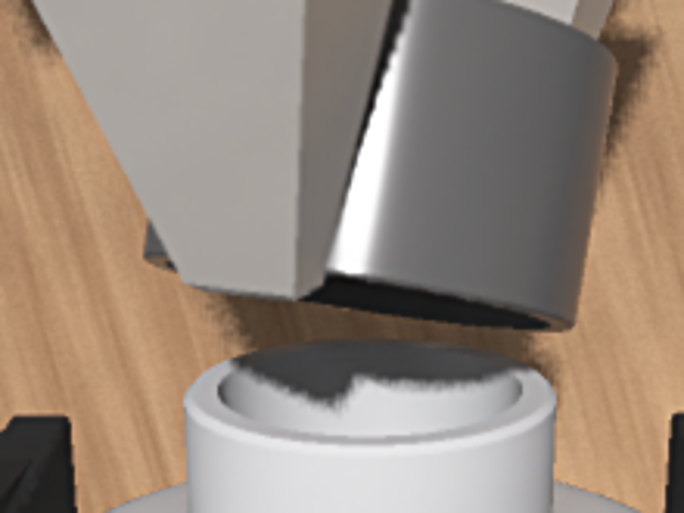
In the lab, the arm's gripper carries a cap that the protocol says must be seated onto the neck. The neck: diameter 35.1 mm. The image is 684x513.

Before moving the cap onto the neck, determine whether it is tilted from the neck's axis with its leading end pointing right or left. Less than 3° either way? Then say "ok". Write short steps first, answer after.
Leading end at (358, 296)
20 mm back along its center line: (393, 79)
If it were straight, that would be at (356, 73)
The difference has a component of 37.0 px right
At about 11.21 px/mm, that's 37.0 / 11.21 = 3.3 mm
Its back end leans asin(3.3 / 20) = 9° that way, so its leading end points left
Answer: left
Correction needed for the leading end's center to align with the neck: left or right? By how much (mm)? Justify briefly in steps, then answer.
Leading end at (358, 296), neck at (369, 386)
Gap along the axis ≈ 9.2 mm
Pushed straight on, it lands at (358, 392)
Its miss has a component of 11.0 px left
Scale that way ≈ 10.65 px/mm
Offset = 11.0 / 10.65 = 1.0 mm
Answer: right, 1.0 mm
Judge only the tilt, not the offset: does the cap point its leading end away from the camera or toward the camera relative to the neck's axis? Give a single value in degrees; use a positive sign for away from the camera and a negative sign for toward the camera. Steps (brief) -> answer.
If it were straight, the cap would be seen about 76° from end-on
It's seen about 94° from end-on
Its back end leans 94 - 76 = 18° away from the camera, so its leading end points toward the camera
Answer: -18
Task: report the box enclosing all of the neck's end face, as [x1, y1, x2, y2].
[191, 338, 548, 445]
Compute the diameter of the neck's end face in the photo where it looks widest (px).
358 px
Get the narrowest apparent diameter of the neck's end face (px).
108 px
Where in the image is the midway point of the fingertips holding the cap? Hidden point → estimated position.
(384, 236)
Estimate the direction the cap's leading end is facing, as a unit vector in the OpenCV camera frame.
[-0.16, 0.99, 0.01]
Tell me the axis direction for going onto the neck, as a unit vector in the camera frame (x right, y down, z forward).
[0.01, 0.94, 0.33]
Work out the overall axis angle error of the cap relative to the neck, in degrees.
21°
